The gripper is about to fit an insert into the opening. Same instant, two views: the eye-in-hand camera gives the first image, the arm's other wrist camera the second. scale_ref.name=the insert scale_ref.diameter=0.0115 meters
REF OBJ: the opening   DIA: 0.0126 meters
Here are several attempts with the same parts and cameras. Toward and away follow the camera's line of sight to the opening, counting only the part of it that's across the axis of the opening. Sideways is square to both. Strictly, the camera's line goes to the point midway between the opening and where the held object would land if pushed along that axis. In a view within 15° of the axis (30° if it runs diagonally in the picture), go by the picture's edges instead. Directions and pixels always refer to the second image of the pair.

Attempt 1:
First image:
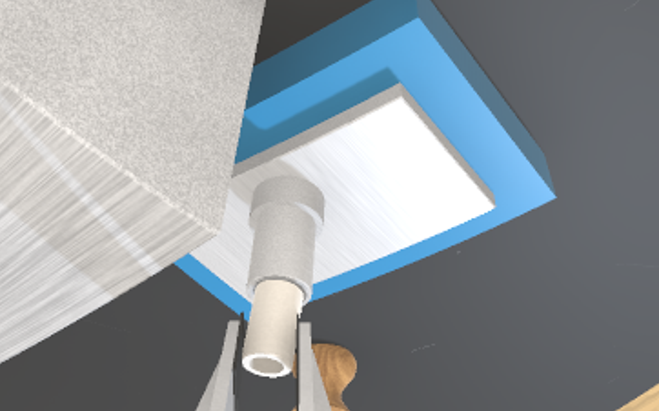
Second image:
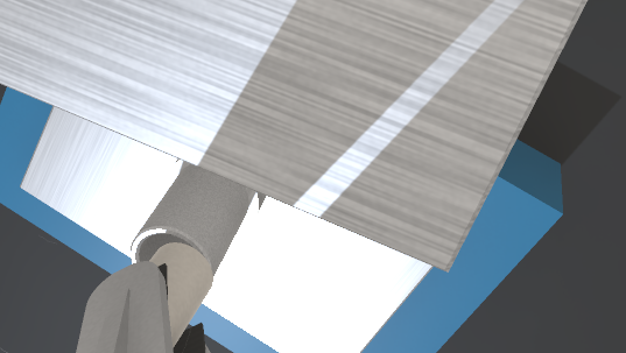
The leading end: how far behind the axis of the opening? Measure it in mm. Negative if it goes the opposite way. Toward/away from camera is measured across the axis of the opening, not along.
-2.8
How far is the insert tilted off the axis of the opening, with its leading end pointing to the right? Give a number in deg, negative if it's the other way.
+3
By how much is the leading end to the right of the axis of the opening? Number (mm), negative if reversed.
+2.6

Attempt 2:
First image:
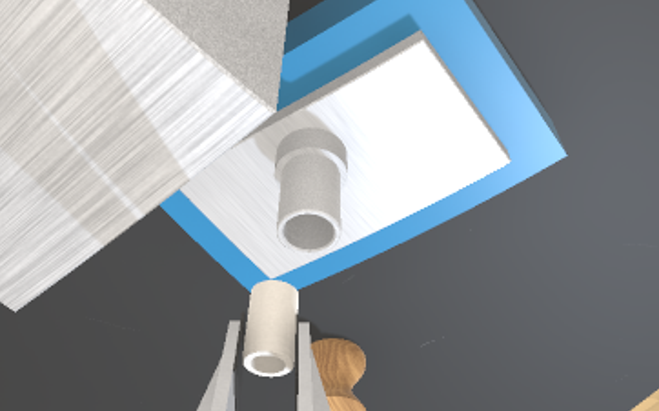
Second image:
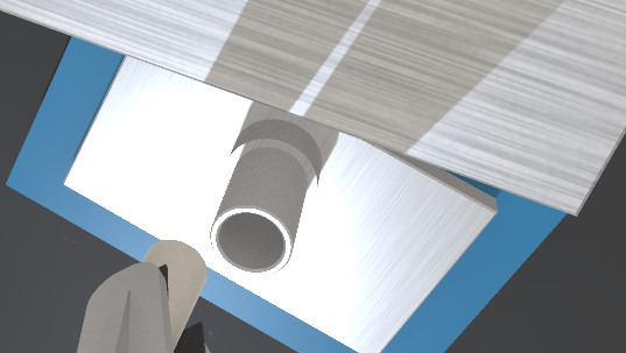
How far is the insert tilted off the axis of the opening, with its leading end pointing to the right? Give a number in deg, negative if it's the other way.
+3
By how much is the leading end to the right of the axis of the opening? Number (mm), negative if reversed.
-11.1

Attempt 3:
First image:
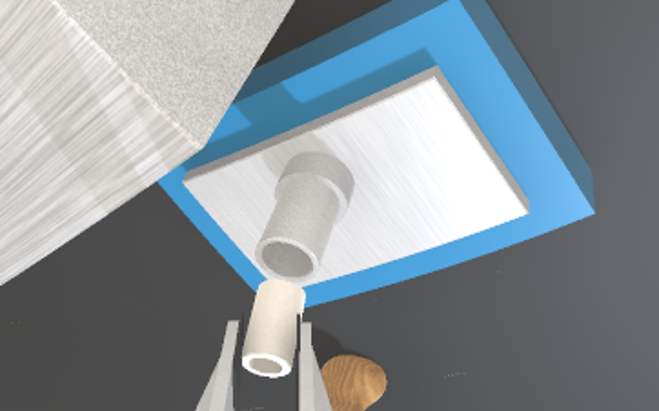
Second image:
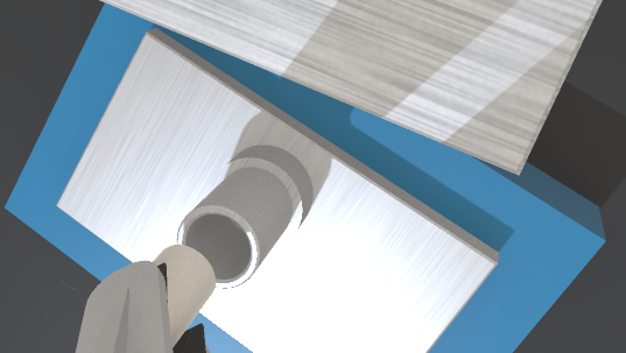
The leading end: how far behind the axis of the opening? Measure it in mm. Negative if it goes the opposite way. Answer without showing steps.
+4.0
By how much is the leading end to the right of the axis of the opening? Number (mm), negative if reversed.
-1.1
